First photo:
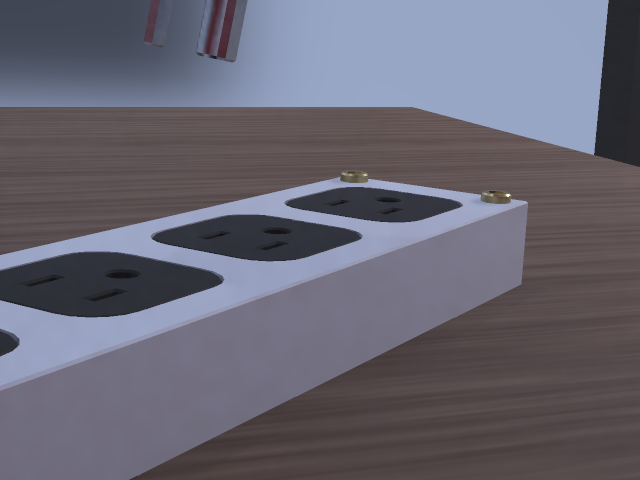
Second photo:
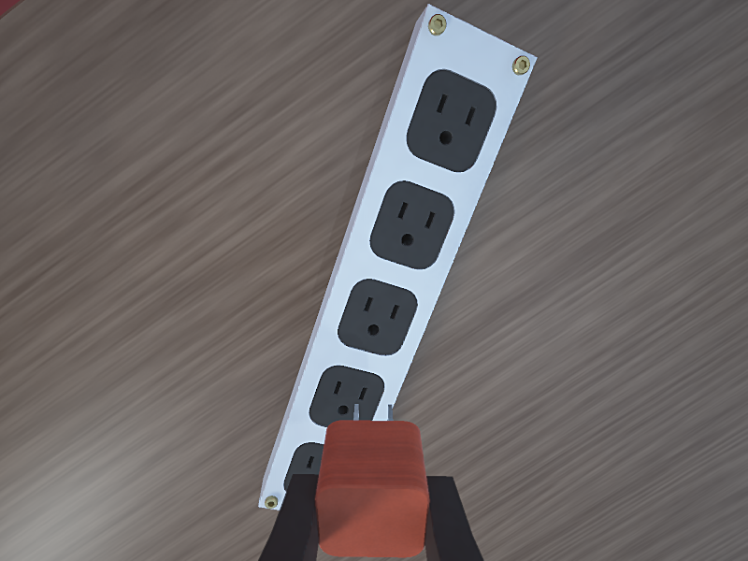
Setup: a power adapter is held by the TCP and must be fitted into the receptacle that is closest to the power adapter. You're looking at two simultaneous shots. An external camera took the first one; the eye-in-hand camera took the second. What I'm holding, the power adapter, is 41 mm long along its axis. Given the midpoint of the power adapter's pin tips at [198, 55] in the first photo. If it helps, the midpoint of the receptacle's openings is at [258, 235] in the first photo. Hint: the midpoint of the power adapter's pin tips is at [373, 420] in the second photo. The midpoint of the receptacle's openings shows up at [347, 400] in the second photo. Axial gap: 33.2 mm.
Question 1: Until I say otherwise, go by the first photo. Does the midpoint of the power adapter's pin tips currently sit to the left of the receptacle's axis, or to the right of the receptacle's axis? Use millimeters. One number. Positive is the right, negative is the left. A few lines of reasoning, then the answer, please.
Leading end at [198, 55], receptacle at [258, 235]
Gap along the axis ≈ 33.2 mm
Pushed straight in, it lands at [194, 245]
Its miss has a component of 63.5 px to the left
Scale that way ≈ 5.57 px/mm
Offset = 63.5 / 5.57 = 11.4 mm
Answer: -11.4
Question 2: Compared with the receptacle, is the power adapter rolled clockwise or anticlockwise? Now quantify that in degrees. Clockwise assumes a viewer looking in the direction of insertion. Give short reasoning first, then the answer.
Across its leading end, its midline runs from [159, 47] to [238, 63]
Matched to the receptacle, that would run from [166, 48] to [232, 62]
So it's rolled about 20° anticlockwise
Answer: Anticlockwise, 20°
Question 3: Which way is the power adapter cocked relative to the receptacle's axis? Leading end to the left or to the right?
Left
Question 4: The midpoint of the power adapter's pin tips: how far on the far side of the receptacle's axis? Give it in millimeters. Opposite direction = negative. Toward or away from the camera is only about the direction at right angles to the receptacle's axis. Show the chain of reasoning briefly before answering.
The first photo: leading end at [198, 55], receptacle at [258, 235]
The second photo: leading end at [373, 420], receptacle at [347, 400]
Let g be the gap along the axis, d the offset away from the first photo's camera, and s the offset to the right in the first photo
s ≈ -11.4 mm
In the first photo it looks 30.2 mm out along the axis: 0.98 g + 0.21 d + 0.01 s = 30.2
In the second photo it looks 8.9 mm out along the axis: 0.56 g + 0.81 d + 0.17 s = 8.9
Solving: g = 32.9 mm, d = -9.4 mm
Answer: -9.4
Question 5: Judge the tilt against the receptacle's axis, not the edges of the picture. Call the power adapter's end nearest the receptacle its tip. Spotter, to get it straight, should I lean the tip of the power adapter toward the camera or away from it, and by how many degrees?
Away from the camera, 4°
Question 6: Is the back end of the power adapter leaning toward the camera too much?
No
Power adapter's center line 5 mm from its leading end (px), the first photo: [204, 26]
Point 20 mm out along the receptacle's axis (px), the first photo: [262, 127]
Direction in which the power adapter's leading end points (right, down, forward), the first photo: [-0.20, 0.97, 0.13]
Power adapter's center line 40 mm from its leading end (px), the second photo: [372, 520]
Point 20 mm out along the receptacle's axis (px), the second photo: [350, 427]
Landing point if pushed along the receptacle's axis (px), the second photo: [363, 375]
